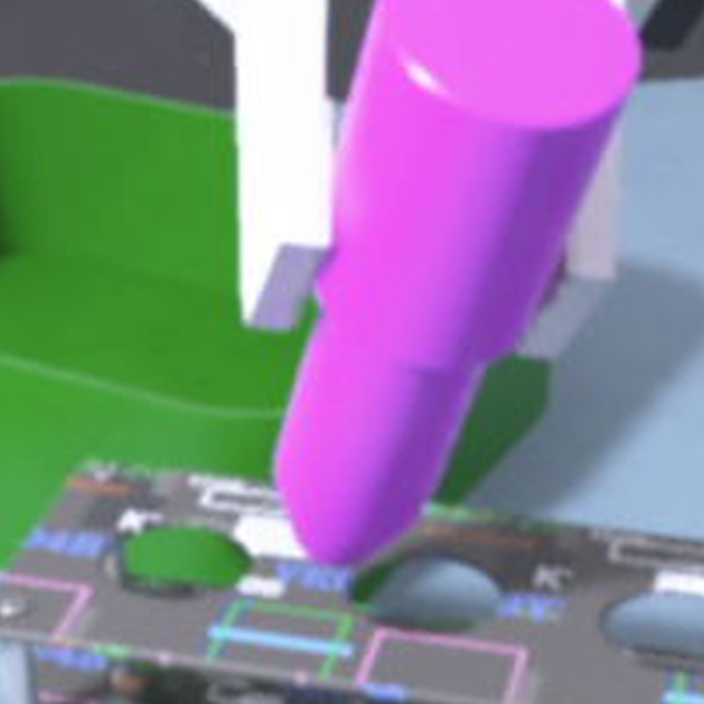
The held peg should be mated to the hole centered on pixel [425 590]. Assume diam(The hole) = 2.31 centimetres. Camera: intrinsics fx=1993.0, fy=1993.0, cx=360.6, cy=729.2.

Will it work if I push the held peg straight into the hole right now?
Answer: No. Swing the held peg's upper end 12° left and 23° away from the camera, pivoting on its bottom. Move the held peg 14 mm right and 3 mm away from the camera. Then push it straight in.
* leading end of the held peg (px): (333, 532)
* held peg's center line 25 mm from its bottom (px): (371, 425)
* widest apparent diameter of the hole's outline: 153 px
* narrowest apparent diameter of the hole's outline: 81 px
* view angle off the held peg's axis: 38°
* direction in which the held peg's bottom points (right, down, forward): [-0.22, 0.50, 0.84]
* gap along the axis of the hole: 12 mm
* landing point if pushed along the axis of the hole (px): (333, 599)
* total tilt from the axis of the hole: 26°
